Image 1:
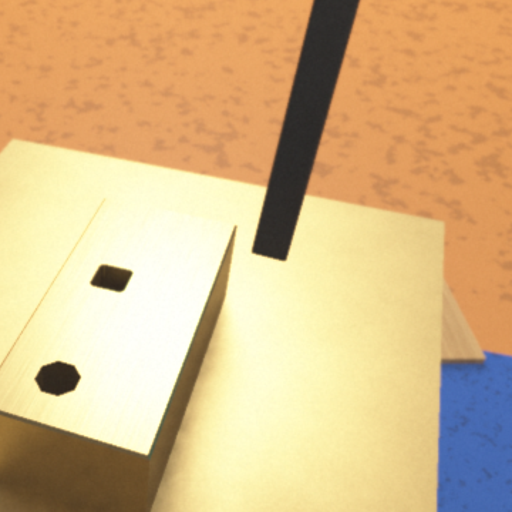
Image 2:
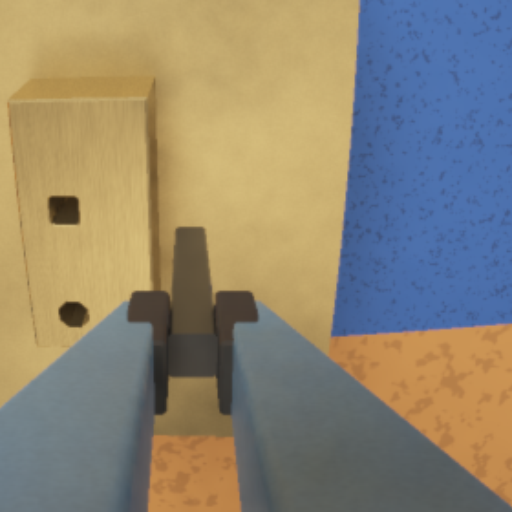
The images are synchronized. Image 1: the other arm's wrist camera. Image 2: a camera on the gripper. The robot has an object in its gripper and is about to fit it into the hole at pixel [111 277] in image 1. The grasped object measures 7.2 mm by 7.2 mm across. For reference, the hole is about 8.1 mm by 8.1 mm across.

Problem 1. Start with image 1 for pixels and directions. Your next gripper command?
Swing the object's back end 4° left and 11° toward the camera, pivoting on its leading end. Shift the object 33 mm left and 7 mm away from the camera. Then push it straight in.
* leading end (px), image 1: (270, 250)
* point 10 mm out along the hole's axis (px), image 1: (111, 243)
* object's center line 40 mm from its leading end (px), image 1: (325, 43)
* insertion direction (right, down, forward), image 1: [0.01, 0.72, 0.69]
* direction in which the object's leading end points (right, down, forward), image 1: [-0.10, 0.83, 0.55]
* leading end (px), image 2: (190, 241)
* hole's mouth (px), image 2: (63, 210)
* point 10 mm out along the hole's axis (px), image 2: (56, 227)
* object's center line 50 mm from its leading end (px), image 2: (192, 319)
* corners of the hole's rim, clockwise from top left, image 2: (47, 196), (77, 196), (80, 225), (50, 224)
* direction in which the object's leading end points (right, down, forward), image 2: [0.00, -0.27, 0.96]
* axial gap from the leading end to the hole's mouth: 18 mm
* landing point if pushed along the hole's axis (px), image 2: (192, 211)
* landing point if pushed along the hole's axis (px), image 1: (257, 312)
